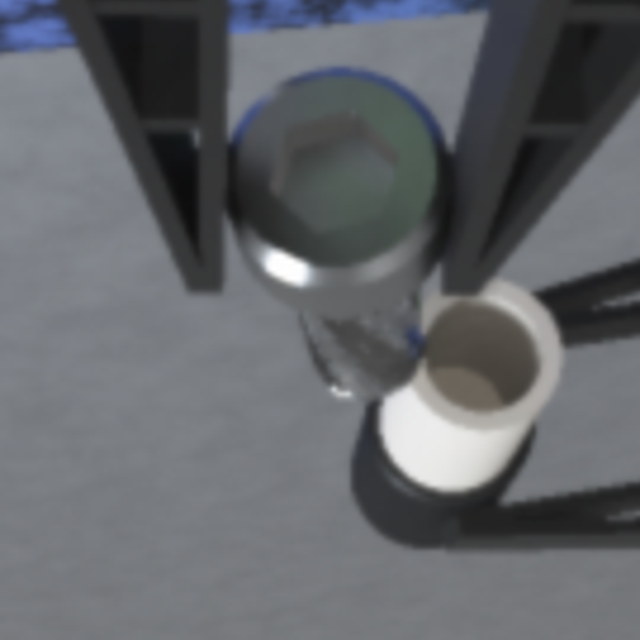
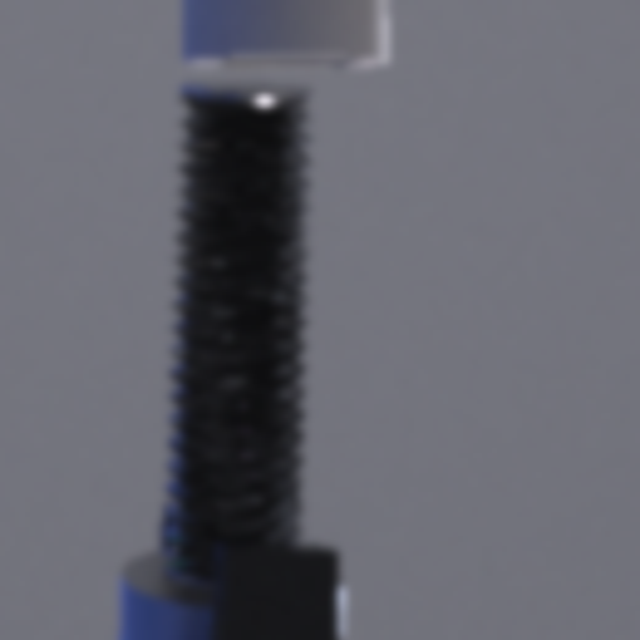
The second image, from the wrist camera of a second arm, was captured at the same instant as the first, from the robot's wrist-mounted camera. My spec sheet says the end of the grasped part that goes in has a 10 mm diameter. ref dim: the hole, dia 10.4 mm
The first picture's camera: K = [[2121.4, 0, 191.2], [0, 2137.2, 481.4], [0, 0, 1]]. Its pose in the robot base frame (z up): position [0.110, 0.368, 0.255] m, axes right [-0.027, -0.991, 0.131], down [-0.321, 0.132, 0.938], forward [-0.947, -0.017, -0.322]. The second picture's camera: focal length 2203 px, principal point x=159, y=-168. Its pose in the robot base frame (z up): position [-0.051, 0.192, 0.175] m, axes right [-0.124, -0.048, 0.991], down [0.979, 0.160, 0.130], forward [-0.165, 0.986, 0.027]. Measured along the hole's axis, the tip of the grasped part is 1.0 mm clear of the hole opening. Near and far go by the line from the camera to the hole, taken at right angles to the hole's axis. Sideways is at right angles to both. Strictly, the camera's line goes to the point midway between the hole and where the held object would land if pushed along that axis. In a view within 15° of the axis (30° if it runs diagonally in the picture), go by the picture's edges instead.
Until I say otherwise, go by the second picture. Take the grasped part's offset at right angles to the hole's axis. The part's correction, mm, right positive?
2.6 mm

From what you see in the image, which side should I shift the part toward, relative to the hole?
The right

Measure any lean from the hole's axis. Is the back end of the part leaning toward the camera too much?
No

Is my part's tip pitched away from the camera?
No.

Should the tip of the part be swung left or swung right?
It should be swung left.

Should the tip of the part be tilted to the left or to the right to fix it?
The tip should be tilted to the left.

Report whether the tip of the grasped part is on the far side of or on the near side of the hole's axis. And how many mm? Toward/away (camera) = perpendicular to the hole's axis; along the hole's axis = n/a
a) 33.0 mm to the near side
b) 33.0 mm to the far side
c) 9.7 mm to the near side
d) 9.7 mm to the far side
d

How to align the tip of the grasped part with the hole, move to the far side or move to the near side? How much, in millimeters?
9.7 mm to the near side
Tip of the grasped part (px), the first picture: x=367, y=347
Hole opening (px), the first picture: x=482, y=354
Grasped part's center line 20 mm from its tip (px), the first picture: x=354, y=275
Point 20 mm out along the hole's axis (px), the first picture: x=514, y=285
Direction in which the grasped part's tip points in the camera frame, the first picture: [0.13, 0.21, 0.97]
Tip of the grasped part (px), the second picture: x=247, y=85
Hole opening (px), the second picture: x=285, y=62
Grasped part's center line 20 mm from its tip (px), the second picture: x=238, y=370
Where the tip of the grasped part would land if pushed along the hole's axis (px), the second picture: x=247, y=70
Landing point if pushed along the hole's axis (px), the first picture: x=366, y=350

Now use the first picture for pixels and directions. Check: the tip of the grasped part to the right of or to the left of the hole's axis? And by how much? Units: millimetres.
9.5 mm left

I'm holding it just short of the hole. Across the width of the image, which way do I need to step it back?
To the right.
